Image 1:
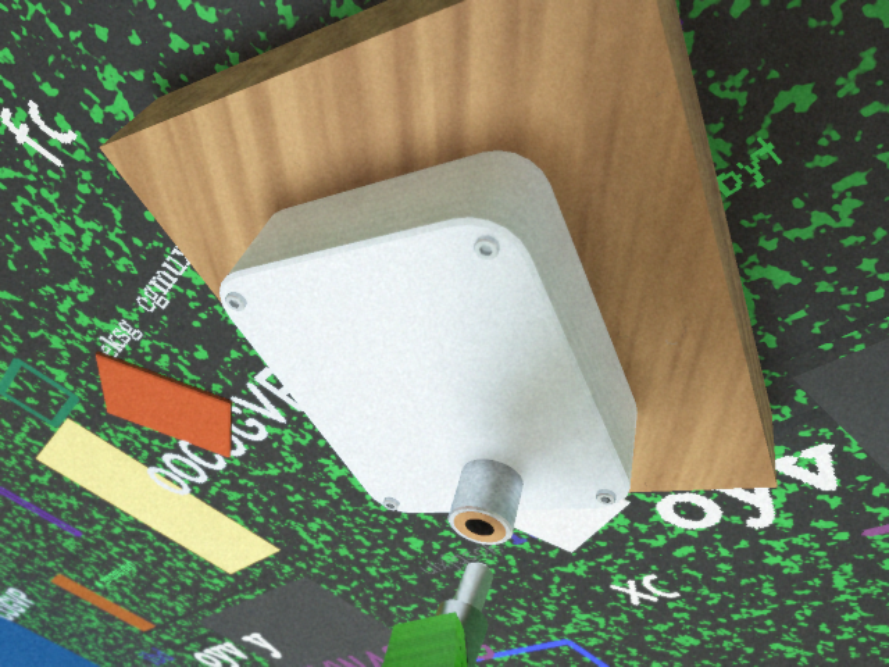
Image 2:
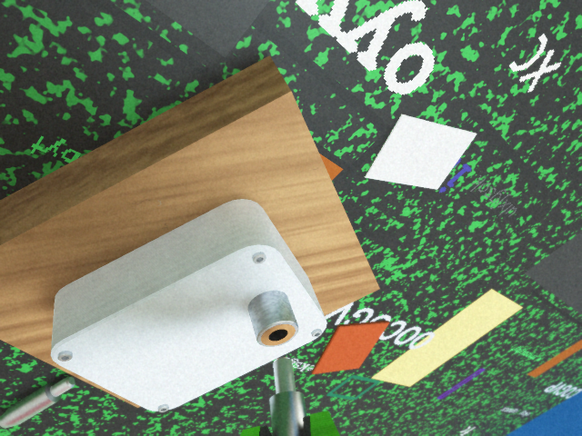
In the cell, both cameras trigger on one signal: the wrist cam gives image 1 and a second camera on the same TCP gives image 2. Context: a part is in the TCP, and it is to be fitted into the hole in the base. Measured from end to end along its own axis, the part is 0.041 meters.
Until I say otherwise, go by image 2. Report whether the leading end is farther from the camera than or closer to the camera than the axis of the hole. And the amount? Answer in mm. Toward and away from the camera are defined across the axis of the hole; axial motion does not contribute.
closer, 2.7 mm

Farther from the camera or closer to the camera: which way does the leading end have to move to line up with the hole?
farther

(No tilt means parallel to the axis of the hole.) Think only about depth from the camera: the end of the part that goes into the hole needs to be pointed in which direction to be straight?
Away from the camera

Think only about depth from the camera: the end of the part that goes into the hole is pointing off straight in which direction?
Toward the camera

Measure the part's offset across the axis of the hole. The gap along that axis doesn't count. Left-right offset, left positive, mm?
1.1 mm

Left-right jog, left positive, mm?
-1.1 mm

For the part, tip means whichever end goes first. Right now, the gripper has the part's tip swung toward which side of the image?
Right

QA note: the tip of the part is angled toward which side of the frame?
Right
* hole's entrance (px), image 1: [479, 527]
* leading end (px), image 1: [480, 569]
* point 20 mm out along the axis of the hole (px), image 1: [455, 621]
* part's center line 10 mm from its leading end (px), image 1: [464, 613]
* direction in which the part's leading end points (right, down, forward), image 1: [0.34, -0.53, 0.78]
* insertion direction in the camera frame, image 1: [0.26, -0.68, 0.69]
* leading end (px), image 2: [282, 359]
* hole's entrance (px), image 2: [278, 335]
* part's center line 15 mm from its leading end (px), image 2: [288, 413]
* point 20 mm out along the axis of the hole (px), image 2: [298, 395]
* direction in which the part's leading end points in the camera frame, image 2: [-0.12, -0.75, 0.66]
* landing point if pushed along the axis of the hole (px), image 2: [273, 331]
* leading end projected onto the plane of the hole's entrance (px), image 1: [491, 525]
